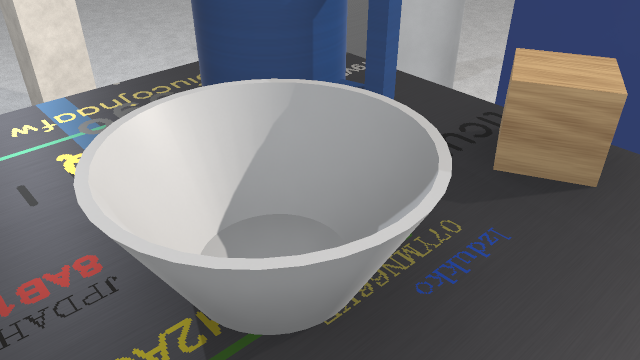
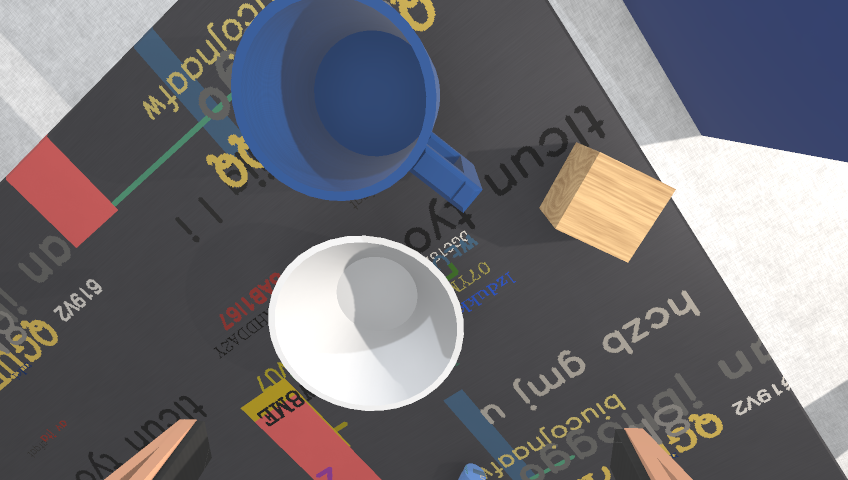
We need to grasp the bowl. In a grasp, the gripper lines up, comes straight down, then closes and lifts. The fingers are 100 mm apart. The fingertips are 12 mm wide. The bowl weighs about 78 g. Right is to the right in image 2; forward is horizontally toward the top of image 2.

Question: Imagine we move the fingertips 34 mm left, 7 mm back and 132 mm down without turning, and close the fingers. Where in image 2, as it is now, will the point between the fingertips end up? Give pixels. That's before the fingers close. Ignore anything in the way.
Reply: (362, 268)

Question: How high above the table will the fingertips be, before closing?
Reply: 35 mm

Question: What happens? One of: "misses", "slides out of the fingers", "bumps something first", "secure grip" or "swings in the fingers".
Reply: secure grip

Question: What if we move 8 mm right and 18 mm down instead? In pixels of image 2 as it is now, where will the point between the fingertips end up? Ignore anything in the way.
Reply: (440, 397)

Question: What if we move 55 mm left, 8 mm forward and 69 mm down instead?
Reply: (281, 291)

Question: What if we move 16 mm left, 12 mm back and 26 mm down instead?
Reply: (361, 409)

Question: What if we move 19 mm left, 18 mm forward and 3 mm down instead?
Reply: (328, 371)
